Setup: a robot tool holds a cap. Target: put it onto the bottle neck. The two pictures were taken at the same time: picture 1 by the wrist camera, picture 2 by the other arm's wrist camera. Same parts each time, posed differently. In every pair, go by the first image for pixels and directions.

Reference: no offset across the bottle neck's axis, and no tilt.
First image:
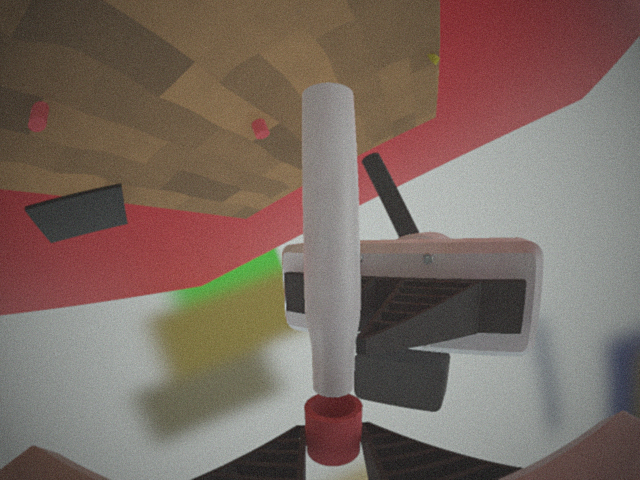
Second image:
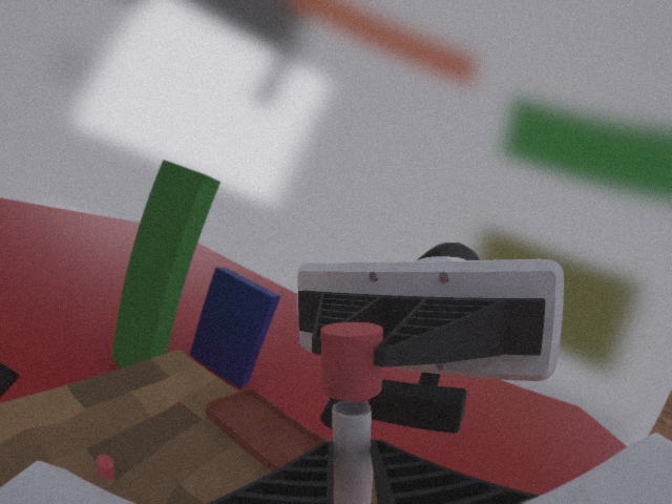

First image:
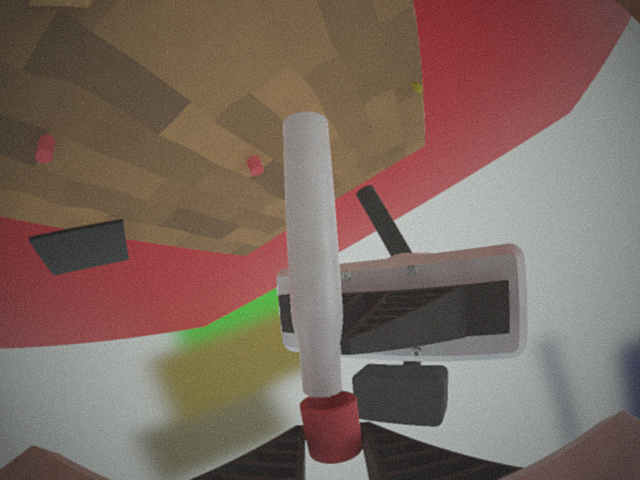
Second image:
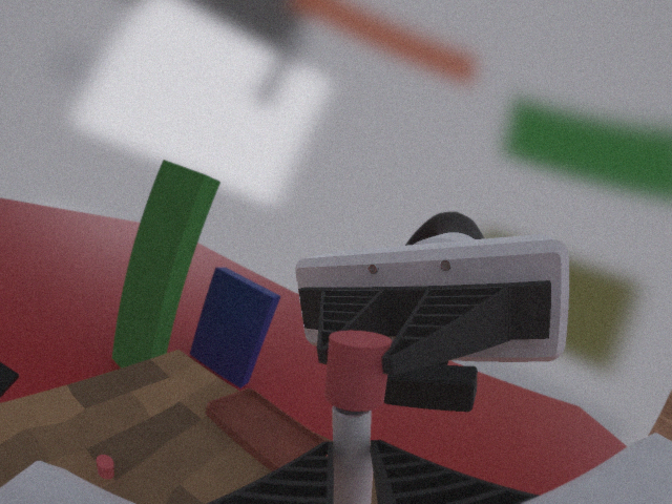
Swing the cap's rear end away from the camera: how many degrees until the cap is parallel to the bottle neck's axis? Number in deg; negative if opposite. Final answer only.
3
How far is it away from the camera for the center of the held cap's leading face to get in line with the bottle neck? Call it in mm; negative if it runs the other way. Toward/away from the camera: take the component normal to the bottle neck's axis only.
-0.8
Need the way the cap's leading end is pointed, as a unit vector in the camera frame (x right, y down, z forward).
[-0.15, -0.97, 0.18]

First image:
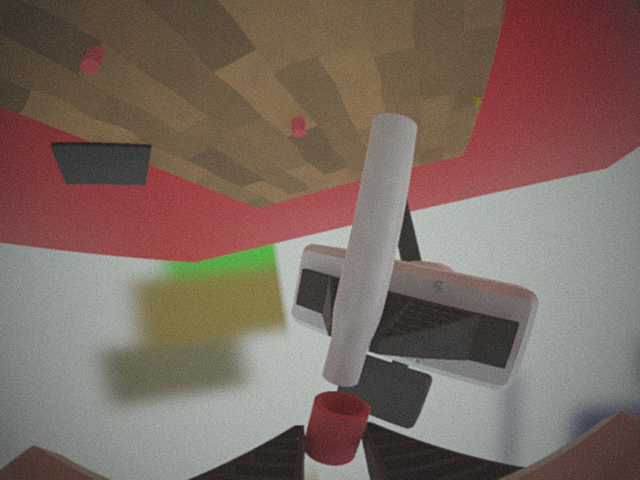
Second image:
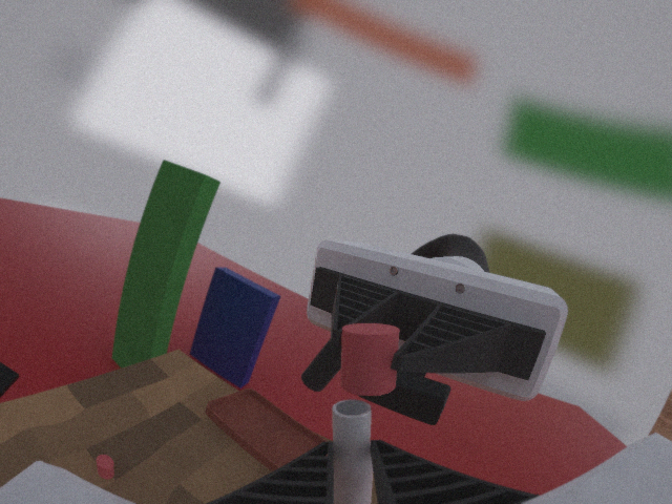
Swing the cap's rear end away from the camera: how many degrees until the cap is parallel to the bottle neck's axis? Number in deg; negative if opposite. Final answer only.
2
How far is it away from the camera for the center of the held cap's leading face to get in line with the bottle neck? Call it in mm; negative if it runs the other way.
8.0
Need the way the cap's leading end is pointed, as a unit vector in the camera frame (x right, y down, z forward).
[0.20, -0.98, 0.06]

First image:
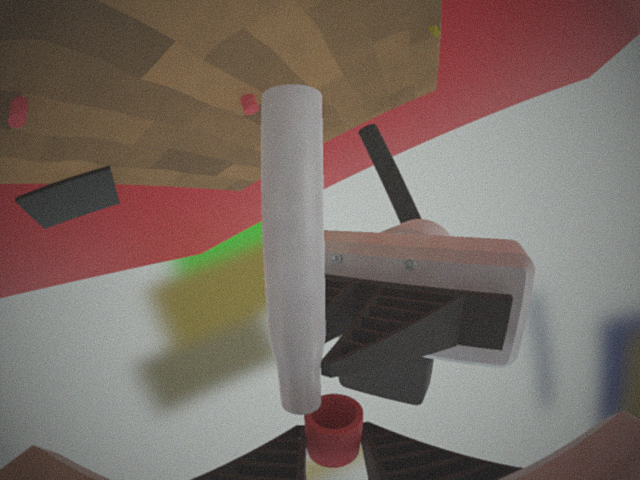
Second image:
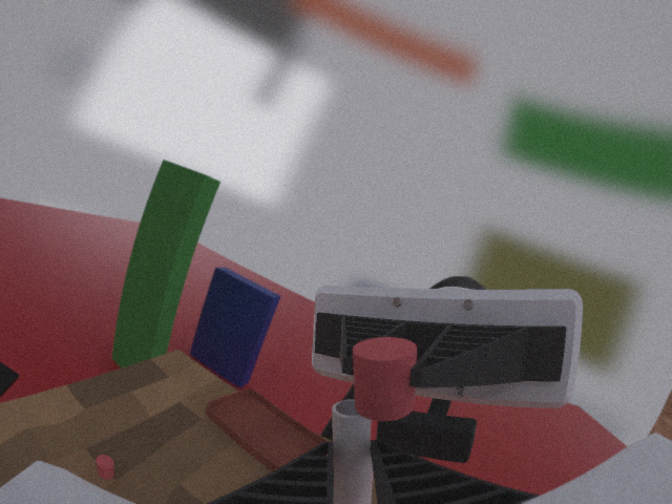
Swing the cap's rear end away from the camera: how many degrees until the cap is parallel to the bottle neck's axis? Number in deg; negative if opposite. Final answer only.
-5
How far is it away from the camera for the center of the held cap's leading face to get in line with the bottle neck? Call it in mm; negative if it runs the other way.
3.1
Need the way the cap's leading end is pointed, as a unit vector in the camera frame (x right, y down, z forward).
[-0.02, -0.98, -0.20]

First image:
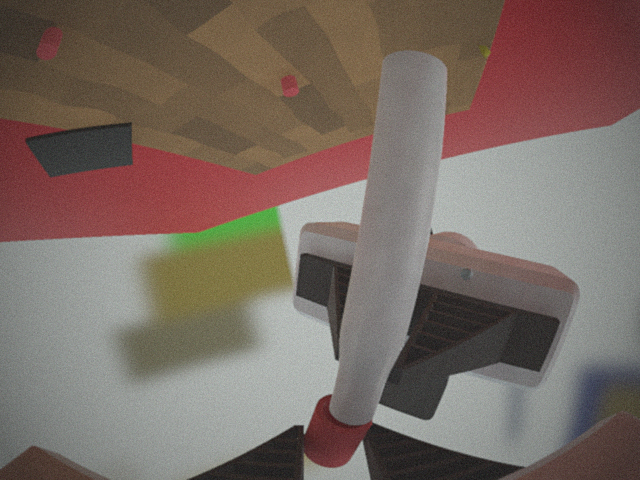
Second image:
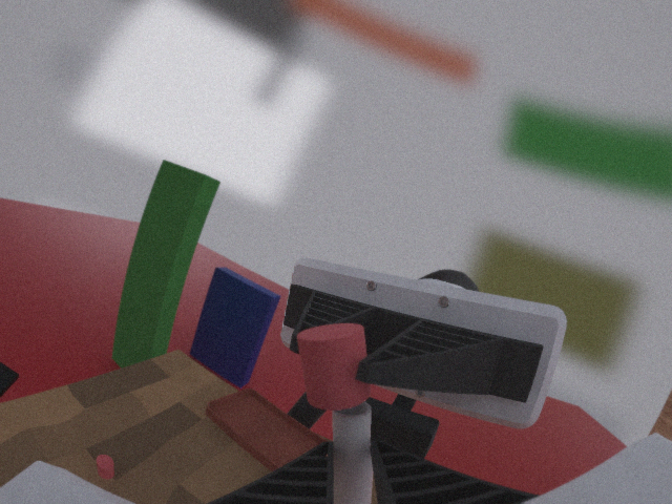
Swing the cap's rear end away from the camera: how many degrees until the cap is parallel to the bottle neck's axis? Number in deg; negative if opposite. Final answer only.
-2
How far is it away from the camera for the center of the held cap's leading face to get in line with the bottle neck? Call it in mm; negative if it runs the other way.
-7.8
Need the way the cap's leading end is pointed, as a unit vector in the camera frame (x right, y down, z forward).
[0.25, -0.95, -0.18]
